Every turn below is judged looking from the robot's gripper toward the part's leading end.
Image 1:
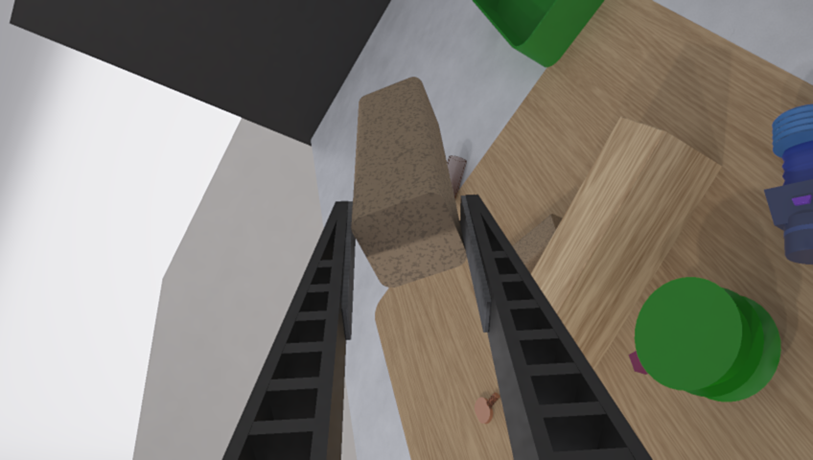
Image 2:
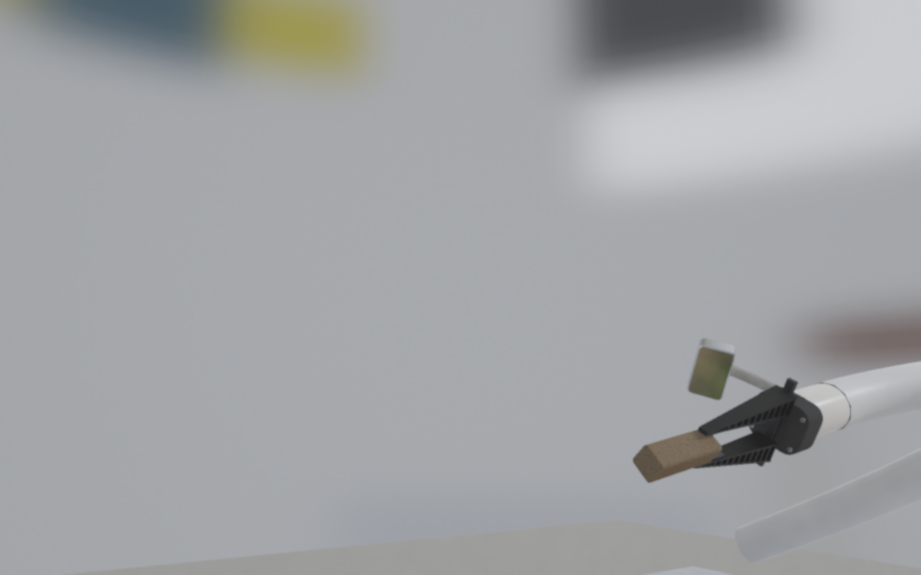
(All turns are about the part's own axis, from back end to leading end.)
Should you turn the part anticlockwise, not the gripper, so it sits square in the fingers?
no
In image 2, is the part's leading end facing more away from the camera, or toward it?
toward
